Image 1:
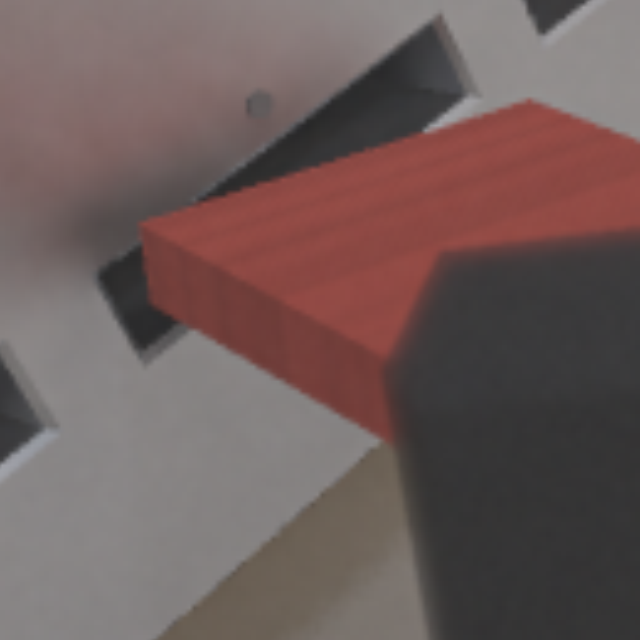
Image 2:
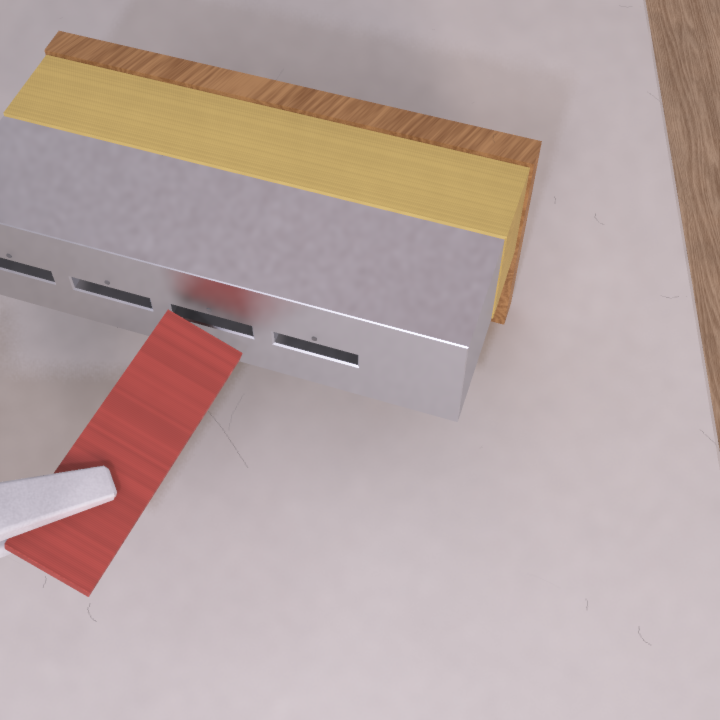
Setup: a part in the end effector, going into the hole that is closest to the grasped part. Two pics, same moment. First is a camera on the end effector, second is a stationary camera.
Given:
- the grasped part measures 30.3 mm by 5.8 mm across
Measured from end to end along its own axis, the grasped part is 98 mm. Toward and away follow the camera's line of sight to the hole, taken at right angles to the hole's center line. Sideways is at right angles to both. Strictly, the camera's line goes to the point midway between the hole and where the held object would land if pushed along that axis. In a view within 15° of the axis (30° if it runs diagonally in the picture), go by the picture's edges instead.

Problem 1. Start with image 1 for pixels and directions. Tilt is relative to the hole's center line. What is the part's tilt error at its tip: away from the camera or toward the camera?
The tip is off by 4° away from the camera.
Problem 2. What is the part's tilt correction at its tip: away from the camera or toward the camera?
The tip needs 4° toward the camera.
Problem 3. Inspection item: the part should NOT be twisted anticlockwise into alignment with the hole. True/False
False
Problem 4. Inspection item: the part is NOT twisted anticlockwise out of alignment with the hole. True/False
True
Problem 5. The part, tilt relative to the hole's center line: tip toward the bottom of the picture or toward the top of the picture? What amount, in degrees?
up, 7 degrees
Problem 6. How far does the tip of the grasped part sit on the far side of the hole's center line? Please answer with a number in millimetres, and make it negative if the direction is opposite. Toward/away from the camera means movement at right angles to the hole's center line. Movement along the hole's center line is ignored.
0.1
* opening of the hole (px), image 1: [299, 181]
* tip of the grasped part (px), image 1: [349, 195]
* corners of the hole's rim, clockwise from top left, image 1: [102, 277], [438, 23], [473, 96], [147, 354]
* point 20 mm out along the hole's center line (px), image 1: [474, 220]
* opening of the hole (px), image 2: [211, 321]
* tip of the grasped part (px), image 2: [204, 334]
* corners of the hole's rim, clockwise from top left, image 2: [169, 304], [251, 326], [252, 337], [172, 315]
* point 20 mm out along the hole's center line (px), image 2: [188, 365]
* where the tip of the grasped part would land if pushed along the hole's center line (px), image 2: [211, 321]
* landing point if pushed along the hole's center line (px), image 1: [299, 184]
